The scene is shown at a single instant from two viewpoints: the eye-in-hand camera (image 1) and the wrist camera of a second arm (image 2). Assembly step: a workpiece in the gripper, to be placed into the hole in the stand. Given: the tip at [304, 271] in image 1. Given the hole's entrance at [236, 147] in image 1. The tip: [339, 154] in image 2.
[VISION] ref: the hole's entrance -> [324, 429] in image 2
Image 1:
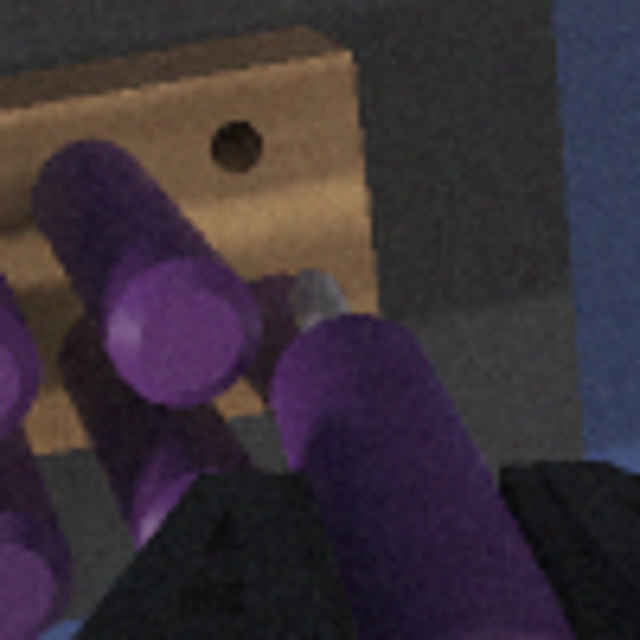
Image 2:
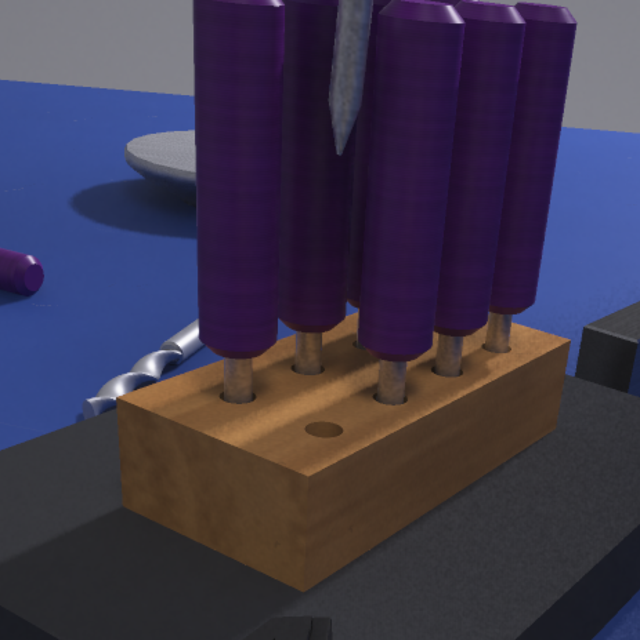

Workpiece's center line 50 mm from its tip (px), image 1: [402, 514]
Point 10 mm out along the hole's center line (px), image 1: [259, 167]
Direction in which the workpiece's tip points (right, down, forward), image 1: [-0.04, -0.34, 0.94]
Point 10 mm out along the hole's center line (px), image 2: [327, 368]
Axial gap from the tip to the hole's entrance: 40 mm
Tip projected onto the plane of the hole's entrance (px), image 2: [326, 418]
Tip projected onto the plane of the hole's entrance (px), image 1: [207, 175]
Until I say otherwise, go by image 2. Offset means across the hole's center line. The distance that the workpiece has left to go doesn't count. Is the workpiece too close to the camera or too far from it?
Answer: Too far
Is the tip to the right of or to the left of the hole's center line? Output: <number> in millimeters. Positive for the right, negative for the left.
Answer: 0
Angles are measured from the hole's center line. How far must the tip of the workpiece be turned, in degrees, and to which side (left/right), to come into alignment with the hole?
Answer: 4 degrees, right
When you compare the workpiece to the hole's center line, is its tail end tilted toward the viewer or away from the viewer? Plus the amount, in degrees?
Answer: Away, 8 deg
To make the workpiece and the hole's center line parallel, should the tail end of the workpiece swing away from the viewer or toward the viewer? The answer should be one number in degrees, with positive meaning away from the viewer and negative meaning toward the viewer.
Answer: -8
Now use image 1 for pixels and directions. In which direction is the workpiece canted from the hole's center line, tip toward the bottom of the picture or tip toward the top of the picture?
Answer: Up
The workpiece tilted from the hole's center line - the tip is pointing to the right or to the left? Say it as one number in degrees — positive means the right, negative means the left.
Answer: 8
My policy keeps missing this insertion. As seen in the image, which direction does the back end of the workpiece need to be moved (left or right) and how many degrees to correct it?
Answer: Right, 8 degrees
